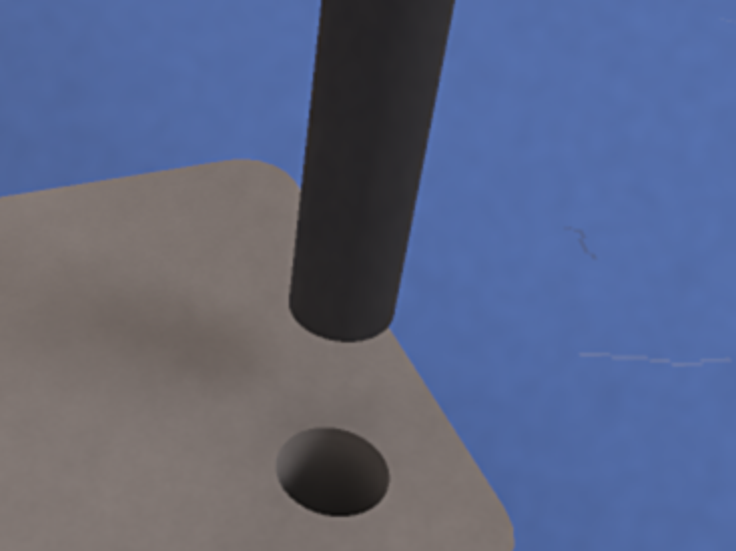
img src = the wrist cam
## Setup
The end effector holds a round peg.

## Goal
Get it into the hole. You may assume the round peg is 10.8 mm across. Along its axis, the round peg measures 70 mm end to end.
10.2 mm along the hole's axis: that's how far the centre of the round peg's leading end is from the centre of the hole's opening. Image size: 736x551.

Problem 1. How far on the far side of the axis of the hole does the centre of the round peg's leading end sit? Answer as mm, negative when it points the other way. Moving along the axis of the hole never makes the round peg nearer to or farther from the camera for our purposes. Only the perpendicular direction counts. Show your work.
Bottom at (341, 305), hole at (332, 470)
Gap along the axis ≈ 10.2 mm
Pushed straight in, it lands at (329, 374)
Its miss has a component of 93.9 px to the far side
Scale that way ≈ 7.16 px/mm
Offset = 93.9 / 7.16 = 13.1 mm
So: 13.1
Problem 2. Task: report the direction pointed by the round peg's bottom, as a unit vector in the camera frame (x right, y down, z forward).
[0.02, 0.76, 0.65]
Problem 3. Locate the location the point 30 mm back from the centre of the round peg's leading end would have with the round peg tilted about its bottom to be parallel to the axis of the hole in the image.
(384, 48)
